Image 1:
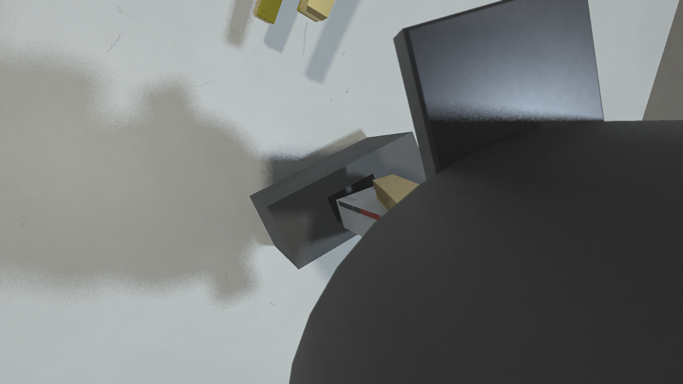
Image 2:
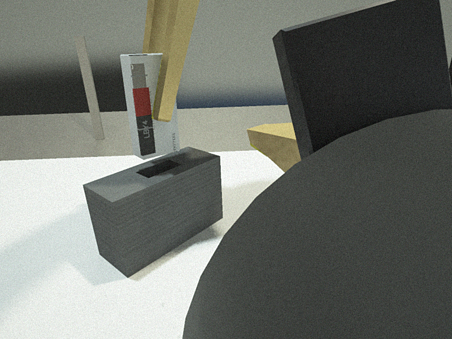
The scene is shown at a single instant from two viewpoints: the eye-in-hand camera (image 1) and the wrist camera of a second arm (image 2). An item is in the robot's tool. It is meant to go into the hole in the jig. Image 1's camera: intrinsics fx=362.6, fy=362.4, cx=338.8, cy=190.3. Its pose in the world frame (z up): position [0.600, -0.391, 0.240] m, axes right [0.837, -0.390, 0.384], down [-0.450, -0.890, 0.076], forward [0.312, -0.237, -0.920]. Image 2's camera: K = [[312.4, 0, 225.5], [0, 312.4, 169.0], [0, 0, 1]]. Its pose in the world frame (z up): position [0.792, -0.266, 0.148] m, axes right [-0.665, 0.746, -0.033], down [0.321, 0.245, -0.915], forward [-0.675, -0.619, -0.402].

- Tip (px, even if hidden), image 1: [364, 204]
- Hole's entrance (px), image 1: [356, 198]
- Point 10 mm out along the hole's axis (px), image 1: [364, 199]
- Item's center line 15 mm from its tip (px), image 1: [377, 208]
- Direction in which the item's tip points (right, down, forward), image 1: [-0.36, -0.10, 0.93]
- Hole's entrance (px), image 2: [159, 168]
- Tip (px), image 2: [157, 152]
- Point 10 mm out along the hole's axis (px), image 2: [157, 155]
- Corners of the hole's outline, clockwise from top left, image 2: [135, 172], [168, 159], [182, 164], [148, 178]
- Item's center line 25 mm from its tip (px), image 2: [153, 119]
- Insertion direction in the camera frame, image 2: [0.03, 0.91, 0.40]
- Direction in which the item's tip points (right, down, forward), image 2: [0.02, 0.93, 0.37]
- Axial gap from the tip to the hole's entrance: 11.5 mm
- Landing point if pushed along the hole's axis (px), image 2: [159, 167]
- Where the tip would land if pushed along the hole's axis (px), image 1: [355, 201]

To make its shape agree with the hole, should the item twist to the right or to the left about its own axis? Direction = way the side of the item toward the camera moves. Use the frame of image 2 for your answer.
Right

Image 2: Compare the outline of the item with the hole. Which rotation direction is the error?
Clockwise

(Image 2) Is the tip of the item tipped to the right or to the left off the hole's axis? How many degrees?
Left, 1.3 degrees

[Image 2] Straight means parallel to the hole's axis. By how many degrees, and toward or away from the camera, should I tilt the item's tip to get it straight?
1.5 degrees, away from the camera.

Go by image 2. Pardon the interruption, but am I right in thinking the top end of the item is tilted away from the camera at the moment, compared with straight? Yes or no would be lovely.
Yes

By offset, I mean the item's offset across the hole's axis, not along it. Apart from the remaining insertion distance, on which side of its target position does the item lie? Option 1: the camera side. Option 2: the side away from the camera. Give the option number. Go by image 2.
2

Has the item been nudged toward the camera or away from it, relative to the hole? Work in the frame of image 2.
Away from it

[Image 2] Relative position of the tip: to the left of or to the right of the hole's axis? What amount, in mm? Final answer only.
Left, 0.2 mm
